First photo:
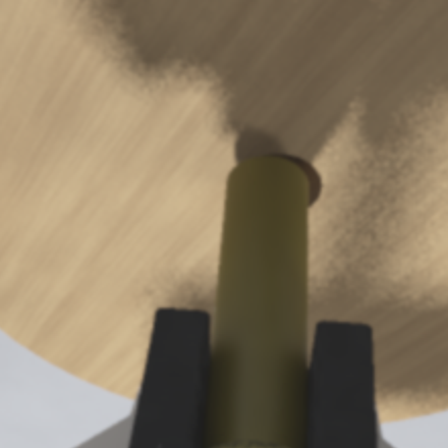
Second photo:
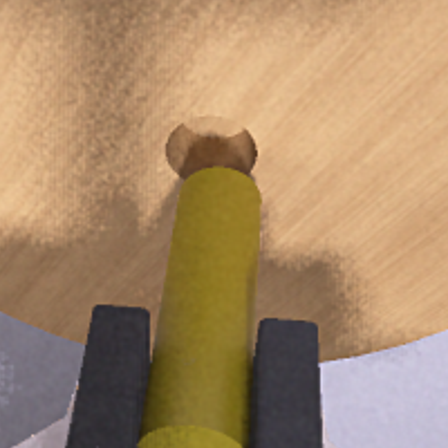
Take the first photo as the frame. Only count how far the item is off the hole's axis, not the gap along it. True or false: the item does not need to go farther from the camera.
False
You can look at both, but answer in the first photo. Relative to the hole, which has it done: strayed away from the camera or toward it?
toward
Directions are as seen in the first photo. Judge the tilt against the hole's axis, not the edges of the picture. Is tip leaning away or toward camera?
toward
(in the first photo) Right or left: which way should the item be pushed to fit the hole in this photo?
It should be pushed to the right.
